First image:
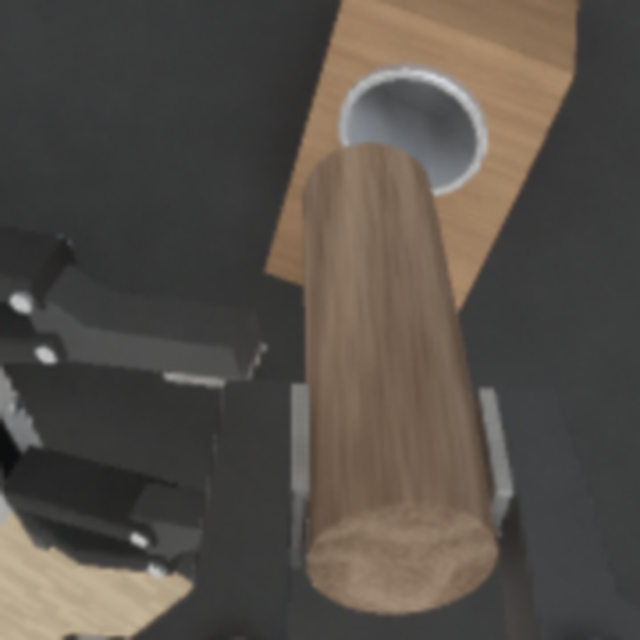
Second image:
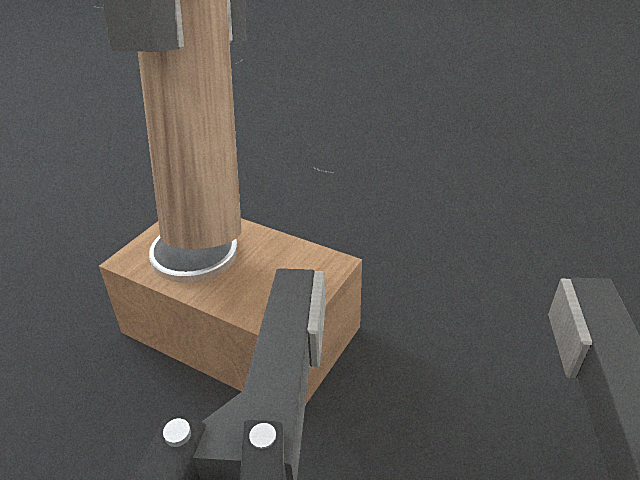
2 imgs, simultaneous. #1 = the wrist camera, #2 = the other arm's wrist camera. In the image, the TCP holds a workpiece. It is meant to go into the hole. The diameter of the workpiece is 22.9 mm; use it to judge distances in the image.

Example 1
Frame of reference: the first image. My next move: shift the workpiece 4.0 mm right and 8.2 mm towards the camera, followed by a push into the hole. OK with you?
No. Swing the workpiece's back end 14° left and 7° away from the camera, pivoting on its tip. Then make that move, and push it straight in.
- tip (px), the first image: (367, 198)
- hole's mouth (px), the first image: (411, 137)
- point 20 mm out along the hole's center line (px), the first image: (390, 203)
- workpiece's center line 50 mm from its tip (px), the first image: (389, 404)
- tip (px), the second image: (201, 233)
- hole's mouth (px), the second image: (193, 246)
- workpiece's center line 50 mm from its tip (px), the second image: (184, 50)
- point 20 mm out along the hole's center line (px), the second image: (181, 191)
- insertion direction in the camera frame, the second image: [0.02, 0.79, 0.62]
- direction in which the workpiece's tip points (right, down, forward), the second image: [0.01, 0.93, 0.38]
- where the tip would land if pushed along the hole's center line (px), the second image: (206, 261)
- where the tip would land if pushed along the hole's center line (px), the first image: (379, 164)
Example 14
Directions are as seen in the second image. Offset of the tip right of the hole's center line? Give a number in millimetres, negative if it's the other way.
+3.1
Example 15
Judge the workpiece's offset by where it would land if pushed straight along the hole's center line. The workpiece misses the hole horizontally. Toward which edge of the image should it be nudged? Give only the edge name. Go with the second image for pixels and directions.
left
